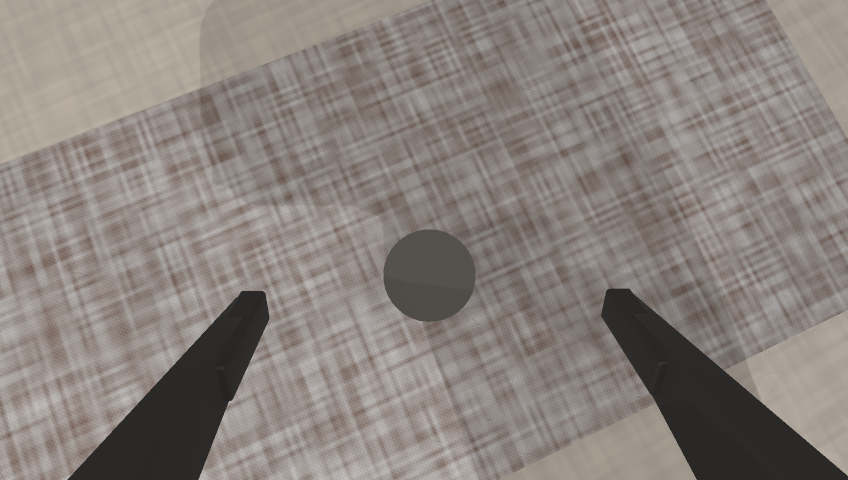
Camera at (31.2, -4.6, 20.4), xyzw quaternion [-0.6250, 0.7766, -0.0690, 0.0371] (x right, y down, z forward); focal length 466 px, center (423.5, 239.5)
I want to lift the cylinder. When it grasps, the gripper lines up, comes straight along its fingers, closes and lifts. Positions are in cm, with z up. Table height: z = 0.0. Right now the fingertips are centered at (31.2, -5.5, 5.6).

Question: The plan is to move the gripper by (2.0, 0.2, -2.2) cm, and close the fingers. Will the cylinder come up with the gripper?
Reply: Yes.

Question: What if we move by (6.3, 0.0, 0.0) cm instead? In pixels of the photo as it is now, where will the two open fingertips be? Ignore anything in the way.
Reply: (236, 118) and (552, 119)

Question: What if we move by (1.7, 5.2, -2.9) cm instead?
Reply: (145, 292) and (429, 290)
